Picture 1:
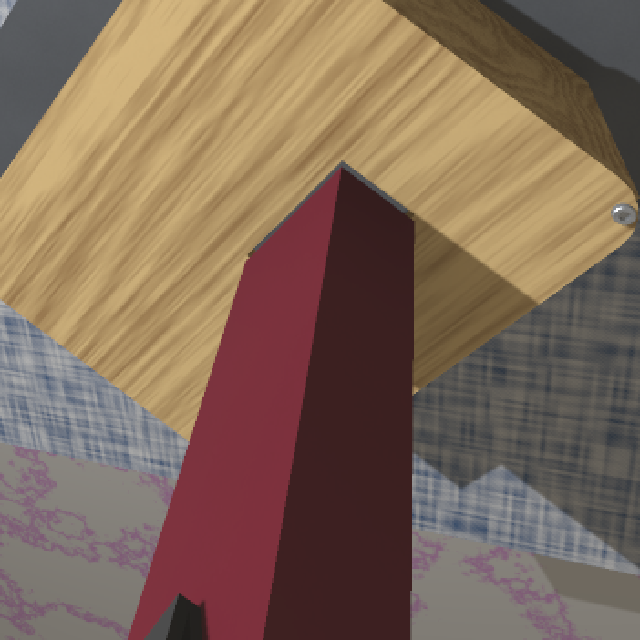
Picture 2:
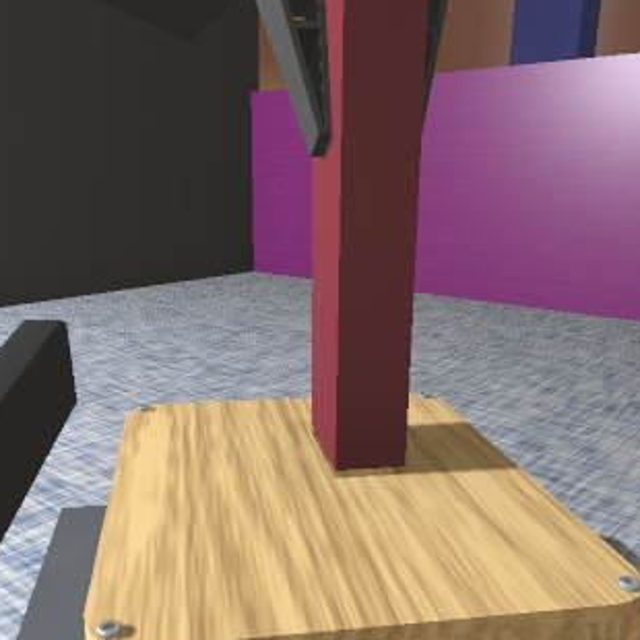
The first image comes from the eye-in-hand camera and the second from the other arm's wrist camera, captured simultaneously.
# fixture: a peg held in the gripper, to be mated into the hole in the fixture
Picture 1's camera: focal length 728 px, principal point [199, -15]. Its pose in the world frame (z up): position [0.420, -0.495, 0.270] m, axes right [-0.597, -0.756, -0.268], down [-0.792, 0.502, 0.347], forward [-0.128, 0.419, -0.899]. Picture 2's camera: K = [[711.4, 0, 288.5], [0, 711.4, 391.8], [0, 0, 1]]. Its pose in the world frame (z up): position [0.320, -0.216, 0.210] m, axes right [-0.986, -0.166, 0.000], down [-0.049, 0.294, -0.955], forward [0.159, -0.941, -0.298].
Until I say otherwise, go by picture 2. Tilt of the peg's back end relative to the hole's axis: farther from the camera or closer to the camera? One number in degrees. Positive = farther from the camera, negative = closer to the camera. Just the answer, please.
0

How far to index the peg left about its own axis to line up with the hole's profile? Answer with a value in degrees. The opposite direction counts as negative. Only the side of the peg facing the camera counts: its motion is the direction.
0

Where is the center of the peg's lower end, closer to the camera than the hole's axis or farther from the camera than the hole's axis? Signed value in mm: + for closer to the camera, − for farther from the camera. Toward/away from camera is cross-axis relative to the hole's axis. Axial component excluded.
0.0

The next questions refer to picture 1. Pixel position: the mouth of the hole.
[326, 236]

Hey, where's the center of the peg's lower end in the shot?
[325, 242]

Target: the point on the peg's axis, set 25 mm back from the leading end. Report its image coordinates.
[311, 324]

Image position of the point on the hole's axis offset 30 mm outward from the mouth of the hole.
[309, 336]

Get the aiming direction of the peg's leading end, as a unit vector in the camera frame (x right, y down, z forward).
[0.27, -0.35, 0.90]

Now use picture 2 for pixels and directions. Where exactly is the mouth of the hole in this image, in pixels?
[354, 450]

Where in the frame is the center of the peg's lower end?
[354, 443]

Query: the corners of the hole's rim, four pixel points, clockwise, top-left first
[311, 430], [371, 427], [405, 473], [334, 478]

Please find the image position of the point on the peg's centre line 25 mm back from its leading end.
[356, 364]

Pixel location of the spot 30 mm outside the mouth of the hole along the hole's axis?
[357, 354]

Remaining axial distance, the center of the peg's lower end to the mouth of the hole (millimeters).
2.2 mm

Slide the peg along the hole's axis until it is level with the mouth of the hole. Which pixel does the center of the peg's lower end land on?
[354, 450]

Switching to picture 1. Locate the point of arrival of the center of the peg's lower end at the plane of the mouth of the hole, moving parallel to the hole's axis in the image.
[326, 236]

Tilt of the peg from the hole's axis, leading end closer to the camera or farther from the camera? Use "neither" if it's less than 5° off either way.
neither
